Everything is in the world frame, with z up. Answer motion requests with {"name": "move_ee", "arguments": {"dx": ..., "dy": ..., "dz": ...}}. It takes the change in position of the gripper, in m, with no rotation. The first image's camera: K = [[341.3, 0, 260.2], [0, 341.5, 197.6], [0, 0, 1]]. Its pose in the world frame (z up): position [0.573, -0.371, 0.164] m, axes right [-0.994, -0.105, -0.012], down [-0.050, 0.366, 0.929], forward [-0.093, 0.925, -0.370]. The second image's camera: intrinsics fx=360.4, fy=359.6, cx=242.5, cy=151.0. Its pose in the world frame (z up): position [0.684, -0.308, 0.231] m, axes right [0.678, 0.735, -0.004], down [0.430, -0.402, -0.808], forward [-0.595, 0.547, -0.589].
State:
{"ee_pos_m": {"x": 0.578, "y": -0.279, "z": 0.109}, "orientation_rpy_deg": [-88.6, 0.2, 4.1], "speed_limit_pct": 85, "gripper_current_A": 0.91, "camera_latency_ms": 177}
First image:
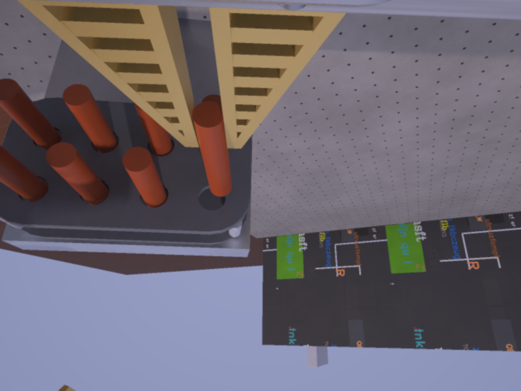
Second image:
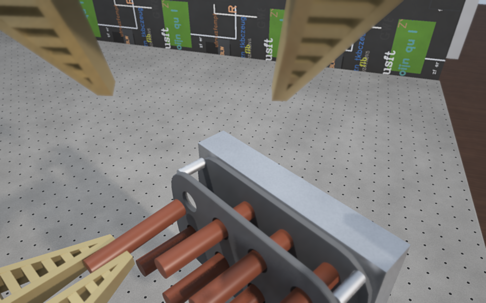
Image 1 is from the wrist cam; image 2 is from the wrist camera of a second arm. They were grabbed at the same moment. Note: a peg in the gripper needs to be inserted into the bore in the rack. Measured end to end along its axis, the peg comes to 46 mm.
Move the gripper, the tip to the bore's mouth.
{"name": "move_ee", "arguments": {"dx": 0.003, "dy": 0.003, "dz": 0.004}}
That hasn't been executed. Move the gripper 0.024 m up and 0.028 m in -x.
{"name": "move_ee", "arguments": {"dx": -0.028, "dy": 0.000, "dz": 0.024}}
